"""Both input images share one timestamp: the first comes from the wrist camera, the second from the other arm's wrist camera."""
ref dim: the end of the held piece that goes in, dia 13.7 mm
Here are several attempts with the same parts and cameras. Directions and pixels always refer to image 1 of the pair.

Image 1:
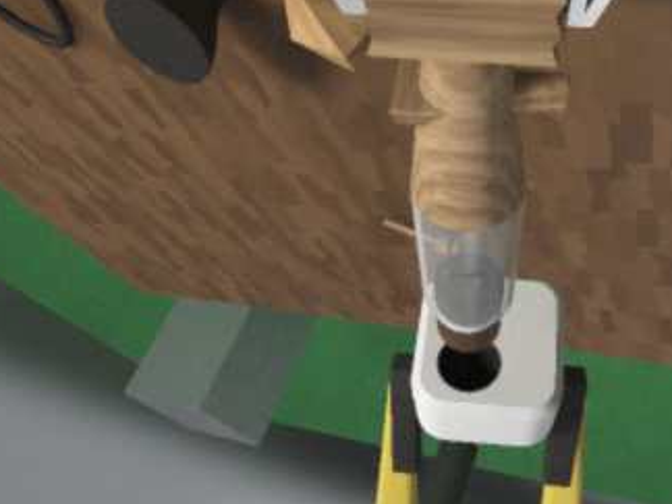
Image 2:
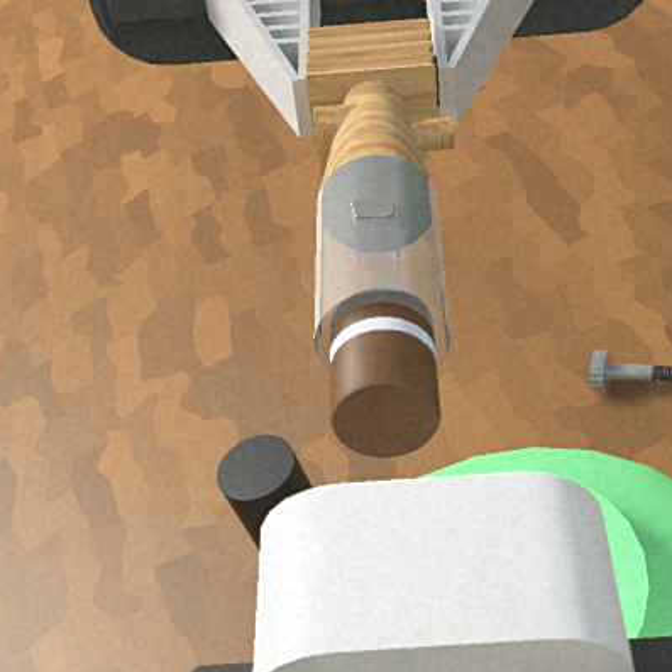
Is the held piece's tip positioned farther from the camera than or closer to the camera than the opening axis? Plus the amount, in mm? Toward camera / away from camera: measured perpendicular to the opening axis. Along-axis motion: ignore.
0 mm
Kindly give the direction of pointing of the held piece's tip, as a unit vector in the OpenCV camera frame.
[0.00, 0.47, 0.88]
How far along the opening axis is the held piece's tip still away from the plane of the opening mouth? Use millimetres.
19 mm

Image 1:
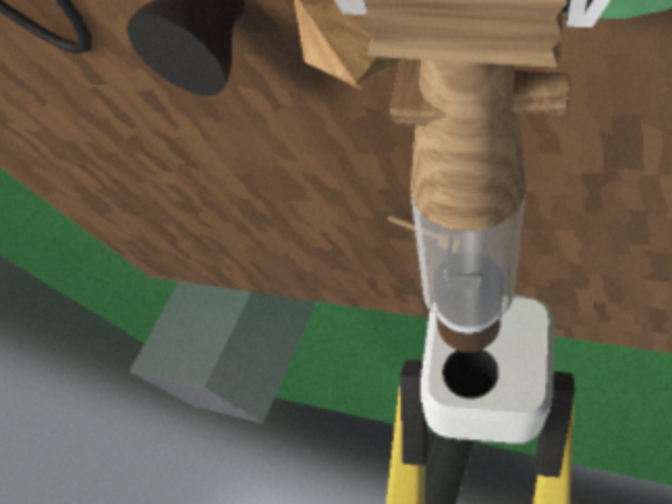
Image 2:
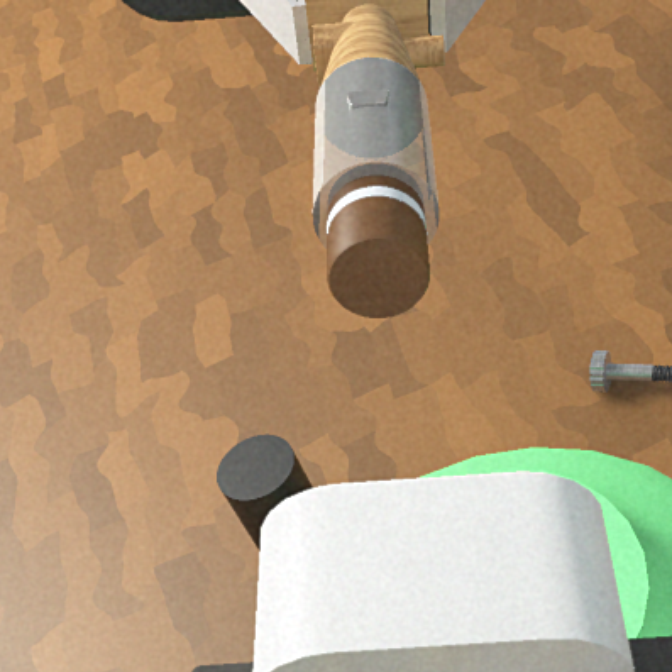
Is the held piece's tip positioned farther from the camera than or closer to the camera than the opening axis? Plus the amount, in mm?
Closer, 5 mm
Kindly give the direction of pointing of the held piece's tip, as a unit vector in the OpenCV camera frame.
[0.00, 0.47, 0.88]
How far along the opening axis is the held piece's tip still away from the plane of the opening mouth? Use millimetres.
40 mm

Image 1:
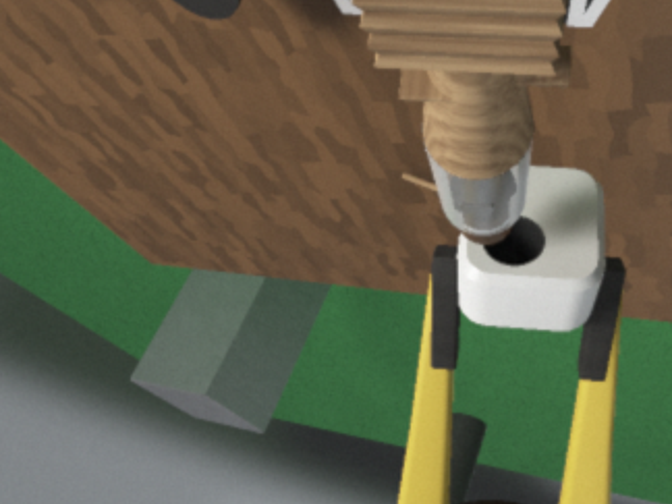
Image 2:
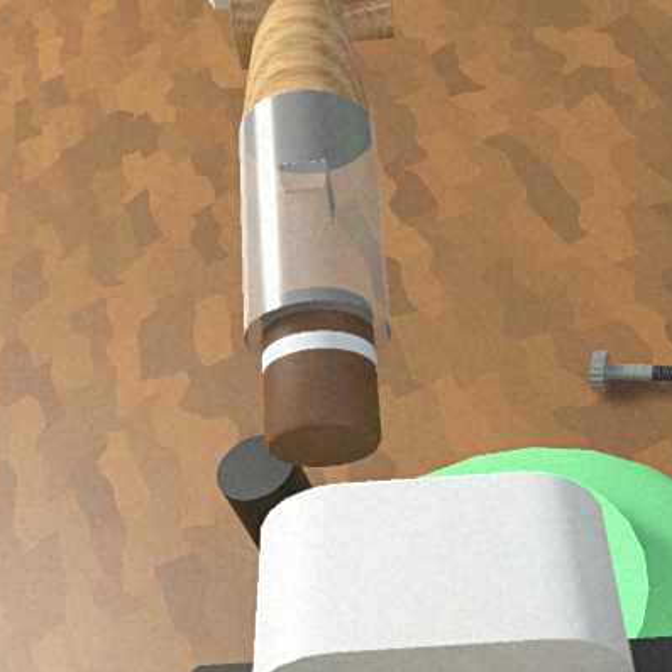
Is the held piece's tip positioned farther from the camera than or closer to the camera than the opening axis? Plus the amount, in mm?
Closer, 3 mm
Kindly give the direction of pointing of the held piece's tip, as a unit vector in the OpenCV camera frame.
[0.05, 0.14, 0.99]
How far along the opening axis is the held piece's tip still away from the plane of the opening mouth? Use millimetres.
12 mm
